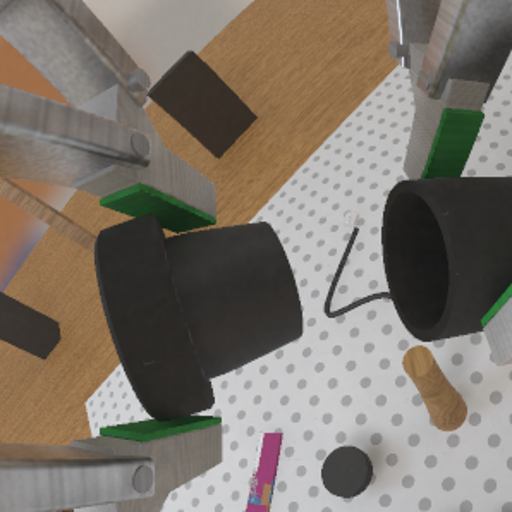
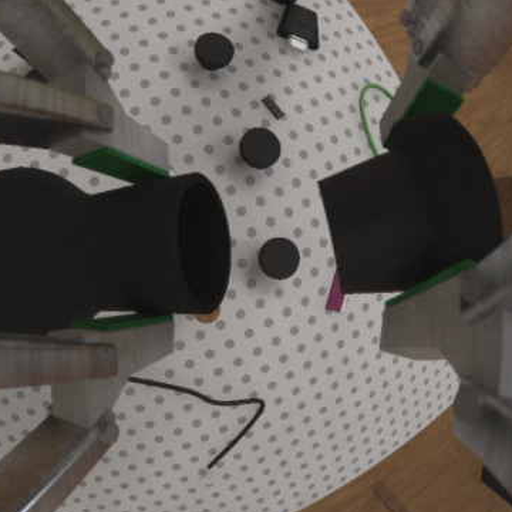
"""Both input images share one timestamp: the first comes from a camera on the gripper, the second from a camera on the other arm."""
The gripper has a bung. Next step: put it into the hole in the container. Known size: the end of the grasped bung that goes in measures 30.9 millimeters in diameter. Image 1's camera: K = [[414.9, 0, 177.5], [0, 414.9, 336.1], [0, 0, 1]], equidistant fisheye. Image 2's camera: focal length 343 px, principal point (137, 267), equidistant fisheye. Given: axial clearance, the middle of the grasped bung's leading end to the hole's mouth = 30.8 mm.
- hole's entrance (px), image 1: (413, 261)
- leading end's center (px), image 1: (281, 279)
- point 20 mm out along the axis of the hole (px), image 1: (331, 272)
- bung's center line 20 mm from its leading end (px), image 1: (192, 307)
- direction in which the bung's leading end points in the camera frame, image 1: [0.95, -0.29, -0.08]
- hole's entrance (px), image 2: (207, 242)
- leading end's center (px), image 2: (330, 237)
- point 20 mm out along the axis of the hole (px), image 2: (284, 236)
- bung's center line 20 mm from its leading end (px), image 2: (411, 219)
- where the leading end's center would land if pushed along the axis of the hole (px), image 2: (209, 246)
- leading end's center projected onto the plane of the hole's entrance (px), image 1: (410, 262)
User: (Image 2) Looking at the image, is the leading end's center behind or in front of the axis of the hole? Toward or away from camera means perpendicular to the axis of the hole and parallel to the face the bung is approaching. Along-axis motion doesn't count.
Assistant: behind
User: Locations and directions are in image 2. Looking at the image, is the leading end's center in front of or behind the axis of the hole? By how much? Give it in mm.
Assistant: 1 mm behind
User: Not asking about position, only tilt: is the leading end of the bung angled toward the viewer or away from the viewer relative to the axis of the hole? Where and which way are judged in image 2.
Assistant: toward
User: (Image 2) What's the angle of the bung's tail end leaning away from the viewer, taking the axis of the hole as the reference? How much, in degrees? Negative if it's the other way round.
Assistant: 3
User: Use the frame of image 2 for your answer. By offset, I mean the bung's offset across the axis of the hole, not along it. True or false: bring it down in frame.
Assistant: False
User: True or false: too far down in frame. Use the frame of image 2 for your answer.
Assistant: True
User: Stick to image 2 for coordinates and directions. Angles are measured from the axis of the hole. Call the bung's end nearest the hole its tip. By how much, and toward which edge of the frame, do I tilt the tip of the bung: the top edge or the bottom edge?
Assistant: 8° toward the top edge
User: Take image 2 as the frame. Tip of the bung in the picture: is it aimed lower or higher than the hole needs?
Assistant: lower
